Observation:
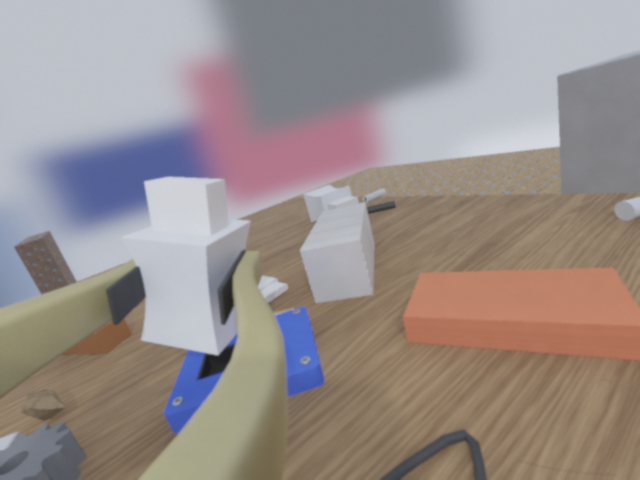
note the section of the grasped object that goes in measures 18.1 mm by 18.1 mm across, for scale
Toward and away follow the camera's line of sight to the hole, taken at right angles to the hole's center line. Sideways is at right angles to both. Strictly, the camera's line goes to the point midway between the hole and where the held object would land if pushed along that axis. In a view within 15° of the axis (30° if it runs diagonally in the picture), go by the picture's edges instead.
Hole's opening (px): (222, 359)
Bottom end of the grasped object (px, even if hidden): (205, 338)
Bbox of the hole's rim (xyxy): [198, 341, 243, 379]
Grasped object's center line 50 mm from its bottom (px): (192, 237)
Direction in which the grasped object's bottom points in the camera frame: [0.00, 0.95, 0.32]
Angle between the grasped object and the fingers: 90°
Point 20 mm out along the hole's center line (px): (207, 324)
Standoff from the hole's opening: 13.0 mm
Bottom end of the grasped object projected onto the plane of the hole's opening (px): (214, 361)
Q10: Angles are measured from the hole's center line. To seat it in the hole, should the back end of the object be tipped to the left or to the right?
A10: left
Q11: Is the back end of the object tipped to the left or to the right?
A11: right
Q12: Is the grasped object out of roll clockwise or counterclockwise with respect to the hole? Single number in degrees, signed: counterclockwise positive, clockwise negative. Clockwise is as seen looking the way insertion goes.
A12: -24
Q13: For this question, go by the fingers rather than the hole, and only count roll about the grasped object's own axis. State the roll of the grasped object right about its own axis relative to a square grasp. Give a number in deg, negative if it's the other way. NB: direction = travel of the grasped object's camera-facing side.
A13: -16
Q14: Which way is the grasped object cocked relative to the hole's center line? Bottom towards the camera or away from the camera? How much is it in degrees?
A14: Away, 8°
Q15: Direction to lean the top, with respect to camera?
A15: Away from the camera.
